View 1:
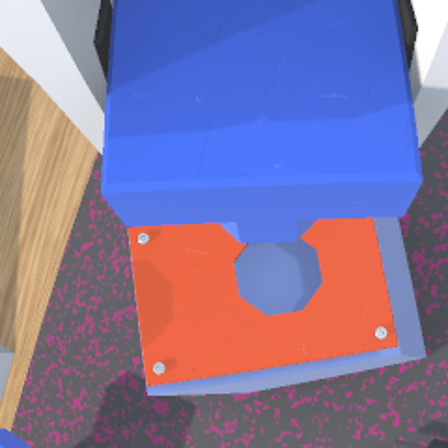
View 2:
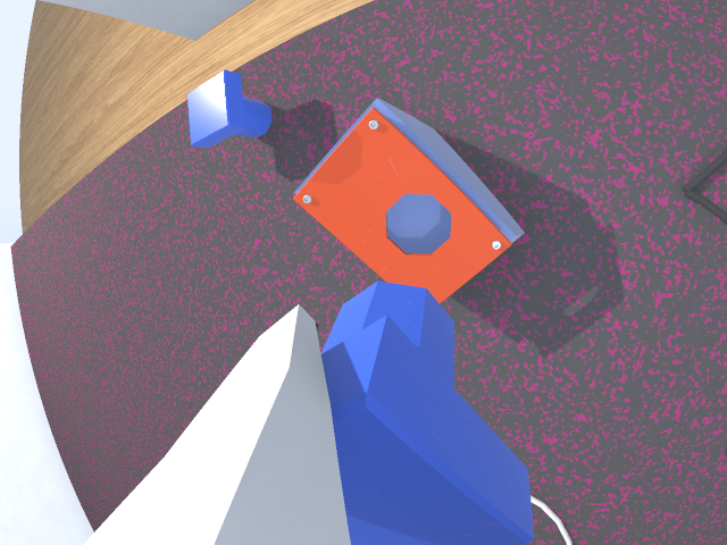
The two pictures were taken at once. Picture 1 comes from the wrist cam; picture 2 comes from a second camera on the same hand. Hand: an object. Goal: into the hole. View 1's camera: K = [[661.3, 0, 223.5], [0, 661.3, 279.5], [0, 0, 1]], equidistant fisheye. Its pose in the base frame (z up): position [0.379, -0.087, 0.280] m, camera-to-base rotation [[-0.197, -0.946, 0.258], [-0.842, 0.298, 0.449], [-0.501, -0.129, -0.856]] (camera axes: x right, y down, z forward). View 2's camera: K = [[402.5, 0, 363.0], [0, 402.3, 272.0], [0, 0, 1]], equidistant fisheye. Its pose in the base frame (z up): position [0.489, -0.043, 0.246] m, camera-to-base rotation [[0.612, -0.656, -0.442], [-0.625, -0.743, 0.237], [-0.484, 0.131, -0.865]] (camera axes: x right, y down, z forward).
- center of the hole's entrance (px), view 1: [278, 271]
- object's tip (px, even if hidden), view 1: [266, 181]
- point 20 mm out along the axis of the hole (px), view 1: [277, 257]
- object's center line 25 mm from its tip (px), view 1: [263, 135]
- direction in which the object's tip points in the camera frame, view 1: [0.09, 0.22, 0.97]
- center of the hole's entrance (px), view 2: [418, 225]
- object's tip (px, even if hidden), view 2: [396, 329]
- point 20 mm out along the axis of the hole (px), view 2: [415, 242]
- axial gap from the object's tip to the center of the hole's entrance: 86.1 mm
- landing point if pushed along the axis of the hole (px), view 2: [417, 221]
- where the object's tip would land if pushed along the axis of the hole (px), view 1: [273, 269]
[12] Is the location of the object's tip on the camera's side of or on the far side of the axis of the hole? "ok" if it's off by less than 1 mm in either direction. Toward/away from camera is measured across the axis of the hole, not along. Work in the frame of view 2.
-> camera's side
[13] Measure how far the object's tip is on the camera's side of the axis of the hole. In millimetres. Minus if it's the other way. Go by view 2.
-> 1.9
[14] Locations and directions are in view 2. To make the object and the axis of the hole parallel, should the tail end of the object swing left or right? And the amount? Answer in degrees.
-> 0°
